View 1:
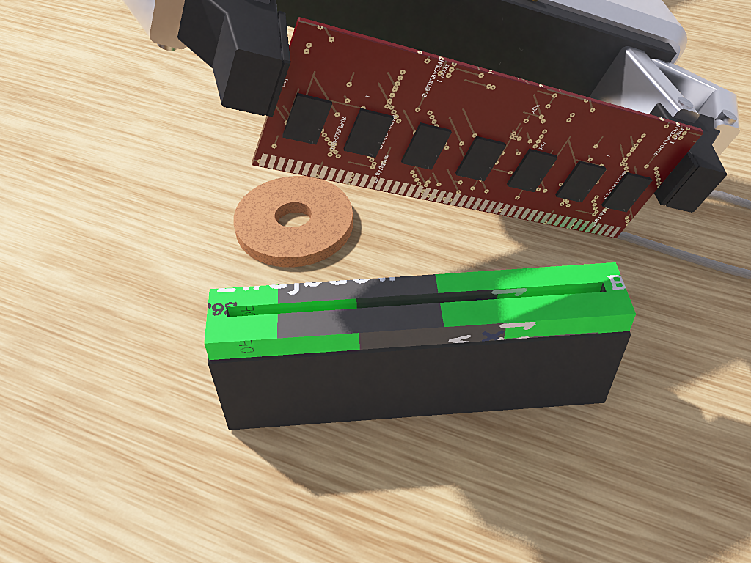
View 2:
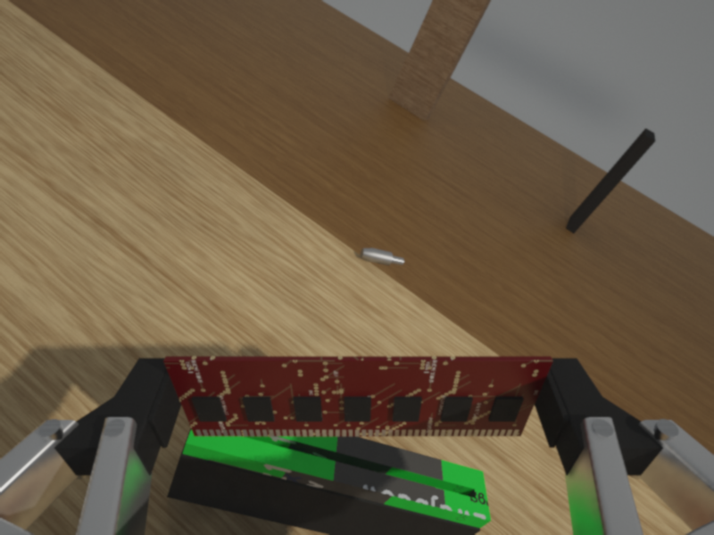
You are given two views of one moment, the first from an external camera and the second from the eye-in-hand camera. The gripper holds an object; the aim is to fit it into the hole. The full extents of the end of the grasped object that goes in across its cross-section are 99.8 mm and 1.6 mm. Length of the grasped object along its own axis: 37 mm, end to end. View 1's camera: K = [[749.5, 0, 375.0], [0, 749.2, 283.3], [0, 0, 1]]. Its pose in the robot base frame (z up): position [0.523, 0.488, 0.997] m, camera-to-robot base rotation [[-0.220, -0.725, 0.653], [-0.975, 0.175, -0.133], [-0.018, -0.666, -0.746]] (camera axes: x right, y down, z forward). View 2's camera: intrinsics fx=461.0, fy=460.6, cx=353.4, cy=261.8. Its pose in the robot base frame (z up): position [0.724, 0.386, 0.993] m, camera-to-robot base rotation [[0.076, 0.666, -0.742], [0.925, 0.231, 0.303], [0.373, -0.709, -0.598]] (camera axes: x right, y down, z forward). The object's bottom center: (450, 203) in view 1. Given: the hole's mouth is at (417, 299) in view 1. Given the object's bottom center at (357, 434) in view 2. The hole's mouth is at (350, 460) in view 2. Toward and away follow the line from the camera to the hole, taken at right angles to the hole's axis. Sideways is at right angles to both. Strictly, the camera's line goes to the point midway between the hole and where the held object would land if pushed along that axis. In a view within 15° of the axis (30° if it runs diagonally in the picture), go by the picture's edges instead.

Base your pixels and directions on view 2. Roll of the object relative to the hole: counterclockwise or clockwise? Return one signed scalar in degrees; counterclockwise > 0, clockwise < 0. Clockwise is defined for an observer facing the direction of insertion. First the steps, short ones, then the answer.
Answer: Across its bottom, its midline runs from (203, 434) to (511, 434)
Matched to the hole, that would run from (206, 425) to (513, 443)
So it's rolled about 4° counterclockwise
So: 4
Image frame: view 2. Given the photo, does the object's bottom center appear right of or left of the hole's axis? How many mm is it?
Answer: 3.6 mm left
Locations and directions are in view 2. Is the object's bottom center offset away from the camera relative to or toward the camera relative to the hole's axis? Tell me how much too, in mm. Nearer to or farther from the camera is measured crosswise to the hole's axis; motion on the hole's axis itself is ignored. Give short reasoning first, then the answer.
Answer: View 2: bottom at (357, 434), hole at (350, 460)
View 1: bottom at (450, 203), hole at (417, 299)
Let g be the gap along the axis, d the offset away from view 2's camera, and s the offset to the right in view 2
s ≈ -3.6 mm
In view 2 it looks 6.9 mm out along the axis: 0.56 g + 0.83 d + 0.01 s = 6.9
In view 1 it looks 23.9 mm out along the axis: 0.65 g - 0.7 d + 0.3 s = 23.9
Solving: g = 27.5 mm, d = -10.2 mm
So: 10.2 mm toward
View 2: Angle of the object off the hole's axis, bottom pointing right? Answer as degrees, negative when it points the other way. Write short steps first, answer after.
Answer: Bottom at (357, 434)
30 mm back along its center line: (358, 374)
If it were straight, that would be at (399, 380)
The difference has a component of 35.8 px left
At about 3.81 px/mm, that's 35.8 / 3.81 = 9.4 mm
Its back end leans asin(9.4 / 30) = 18° that way, so its bottom points right
So: 18
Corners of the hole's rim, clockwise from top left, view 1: (230, 306), (599, 282), (603, 291), (230, 316)
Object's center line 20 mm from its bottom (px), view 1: (487, 140)
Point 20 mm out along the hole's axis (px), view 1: (419, 246)
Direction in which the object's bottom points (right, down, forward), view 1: [-0.36, 0.65, 0.67]
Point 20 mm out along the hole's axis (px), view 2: (373, 433)
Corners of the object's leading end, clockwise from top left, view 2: (204, 432), (510, 432), (512, 436), (203, 436)
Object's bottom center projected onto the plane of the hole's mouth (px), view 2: (327, 473)
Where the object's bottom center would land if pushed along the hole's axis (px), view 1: (444, 278)
